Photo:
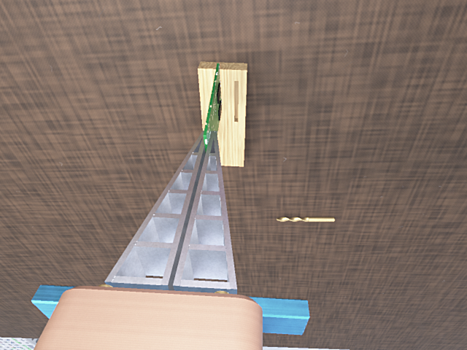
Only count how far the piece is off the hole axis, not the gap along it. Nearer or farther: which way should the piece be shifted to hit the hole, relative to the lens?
Farther
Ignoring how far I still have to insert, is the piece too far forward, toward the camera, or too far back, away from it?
It's too far forward.
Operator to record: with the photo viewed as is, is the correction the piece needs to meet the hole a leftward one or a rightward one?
Rightward
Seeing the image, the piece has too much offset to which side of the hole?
The left
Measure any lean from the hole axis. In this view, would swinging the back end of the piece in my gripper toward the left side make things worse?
No
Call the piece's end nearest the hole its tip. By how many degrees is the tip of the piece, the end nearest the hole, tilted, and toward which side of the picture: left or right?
1.8° to the left
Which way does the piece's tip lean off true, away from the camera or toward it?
Toward
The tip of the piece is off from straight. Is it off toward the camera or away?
toward
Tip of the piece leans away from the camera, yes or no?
No
